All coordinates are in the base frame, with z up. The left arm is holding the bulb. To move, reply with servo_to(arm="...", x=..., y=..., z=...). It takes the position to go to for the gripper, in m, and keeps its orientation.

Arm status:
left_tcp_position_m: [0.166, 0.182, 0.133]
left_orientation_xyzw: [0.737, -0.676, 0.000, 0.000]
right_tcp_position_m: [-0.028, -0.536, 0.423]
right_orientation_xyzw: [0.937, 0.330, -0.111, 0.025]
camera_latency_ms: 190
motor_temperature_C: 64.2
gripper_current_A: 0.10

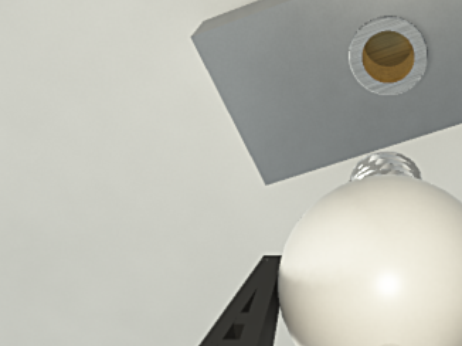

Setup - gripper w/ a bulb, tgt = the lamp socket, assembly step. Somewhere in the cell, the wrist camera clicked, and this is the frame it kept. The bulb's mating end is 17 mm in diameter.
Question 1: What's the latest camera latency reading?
190 ms
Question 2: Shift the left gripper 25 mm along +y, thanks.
servo_to(arm="left", x=0.166, y=0.207, z=0.133)
